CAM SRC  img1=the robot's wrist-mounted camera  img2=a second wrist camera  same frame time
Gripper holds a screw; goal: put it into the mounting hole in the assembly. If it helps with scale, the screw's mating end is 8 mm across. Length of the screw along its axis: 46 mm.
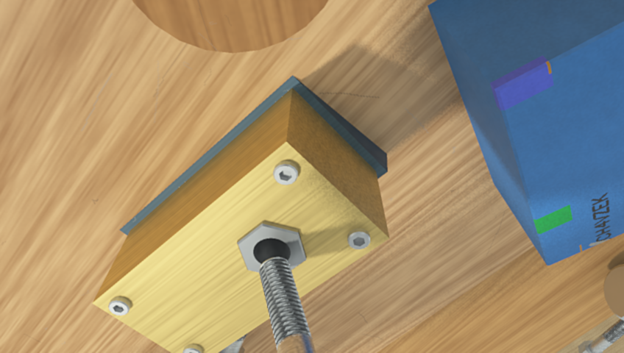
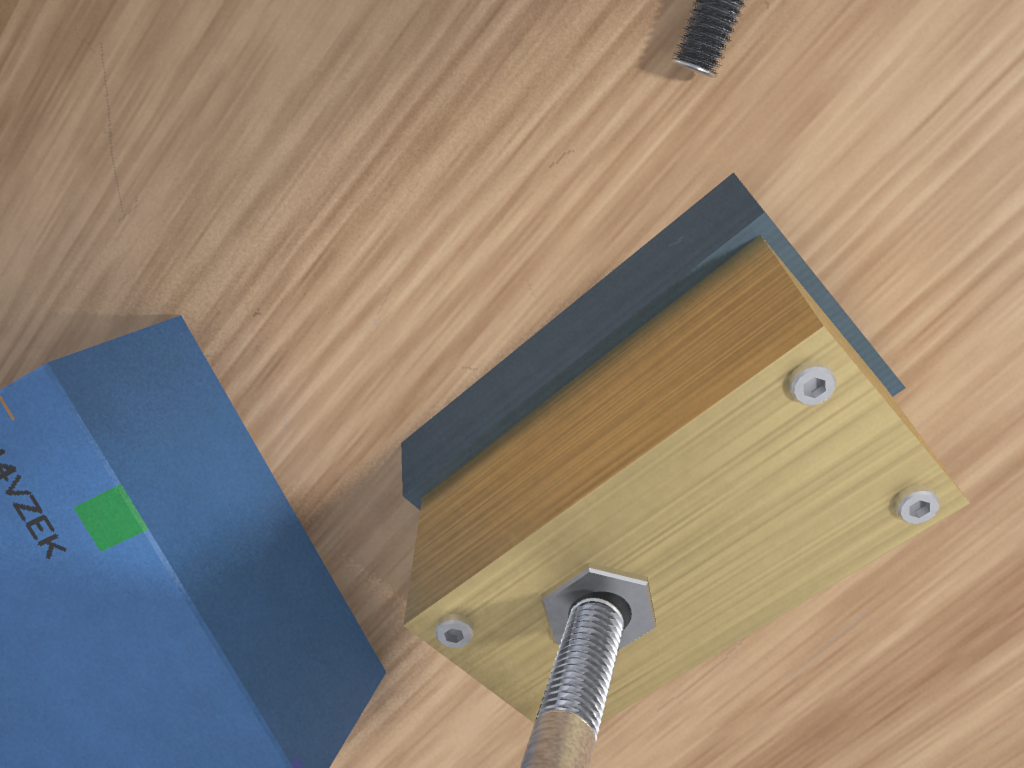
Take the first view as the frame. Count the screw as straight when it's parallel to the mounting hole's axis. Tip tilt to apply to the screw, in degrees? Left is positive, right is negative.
-16°
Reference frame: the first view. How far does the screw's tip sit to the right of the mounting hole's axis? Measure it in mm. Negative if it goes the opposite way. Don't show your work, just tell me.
+1.0
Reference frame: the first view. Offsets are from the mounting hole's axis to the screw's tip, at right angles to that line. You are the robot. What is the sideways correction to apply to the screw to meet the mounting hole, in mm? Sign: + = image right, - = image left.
-1.0 mm
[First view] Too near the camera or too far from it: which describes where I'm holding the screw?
Too far from it.
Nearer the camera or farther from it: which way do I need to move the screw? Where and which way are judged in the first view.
Nearer the camera.
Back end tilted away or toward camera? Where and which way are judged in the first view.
away
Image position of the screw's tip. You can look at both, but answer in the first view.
(274, 267)
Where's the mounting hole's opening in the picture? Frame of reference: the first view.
(271, 252)
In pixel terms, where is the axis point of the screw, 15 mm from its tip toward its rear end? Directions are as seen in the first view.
(287, 316)
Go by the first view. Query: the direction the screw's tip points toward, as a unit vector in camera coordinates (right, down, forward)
[-0.26, -0.58, 0.77]
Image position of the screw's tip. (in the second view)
(597, 619)
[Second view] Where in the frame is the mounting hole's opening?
(599, 615)
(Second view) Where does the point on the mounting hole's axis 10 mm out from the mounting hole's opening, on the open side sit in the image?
(606, 667)
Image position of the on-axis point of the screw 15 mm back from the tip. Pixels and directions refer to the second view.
(576, 692)
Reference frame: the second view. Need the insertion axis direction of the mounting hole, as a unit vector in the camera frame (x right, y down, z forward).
[0.00, -0.50, 0.87]
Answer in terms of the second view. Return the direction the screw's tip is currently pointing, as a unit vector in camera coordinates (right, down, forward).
[0.26, -0.39, 0.88]
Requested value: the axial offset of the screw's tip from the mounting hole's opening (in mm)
3.0 mm
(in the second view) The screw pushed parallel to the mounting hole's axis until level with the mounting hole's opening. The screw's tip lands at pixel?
(595, 604)
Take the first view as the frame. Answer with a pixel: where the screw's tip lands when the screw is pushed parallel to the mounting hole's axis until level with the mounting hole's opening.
(275, 259)
